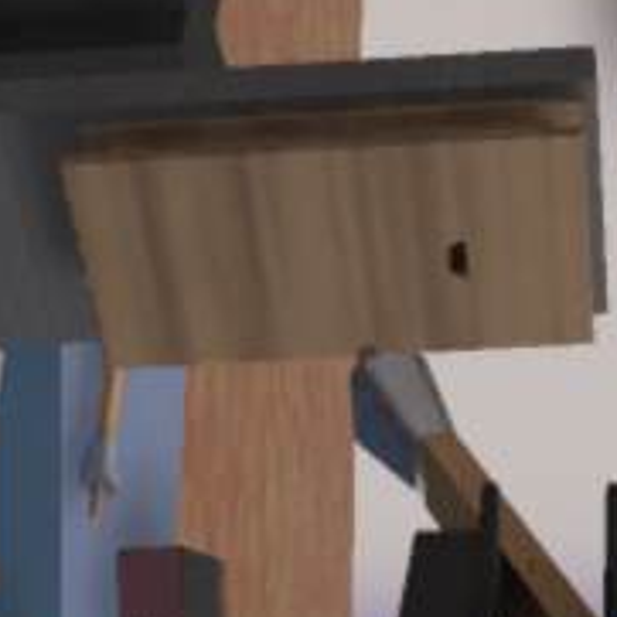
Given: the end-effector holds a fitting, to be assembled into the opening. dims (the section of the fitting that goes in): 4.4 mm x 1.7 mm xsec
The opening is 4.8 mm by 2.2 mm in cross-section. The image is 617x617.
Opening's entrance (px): (457, 259)
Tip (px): (364, 362)
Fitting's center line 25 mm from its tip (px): (439, 468)
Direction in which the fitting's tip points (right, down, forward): [-0.37, -0.44, 0.82]
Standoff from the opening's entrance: 24.5 mm
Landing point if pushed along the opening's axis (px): (385, 263)
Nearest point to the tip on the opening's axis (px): (445, 358)
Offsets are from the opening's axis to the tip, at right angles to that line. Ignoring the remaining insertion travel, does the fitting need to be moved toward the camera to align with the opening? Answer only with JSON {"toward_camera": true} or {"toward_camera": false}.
{"toward_camera": true}
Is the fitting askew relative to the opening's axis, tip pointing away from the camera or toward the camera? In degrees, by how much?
Away, 8 degrees
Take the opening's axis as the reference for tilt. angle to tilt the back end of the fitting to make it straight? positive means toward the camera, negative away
-8°
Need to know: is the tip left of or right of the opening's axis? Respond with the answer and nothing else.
Left
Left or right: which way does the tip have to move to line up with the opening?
Right
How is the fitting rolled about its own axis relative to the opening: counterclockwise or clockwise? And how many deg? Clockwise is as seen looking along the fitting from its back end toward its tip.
Clockwise, 3 degrees
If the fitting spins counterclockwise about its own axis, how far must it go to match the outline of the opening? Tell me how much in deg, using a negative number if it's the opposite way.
3
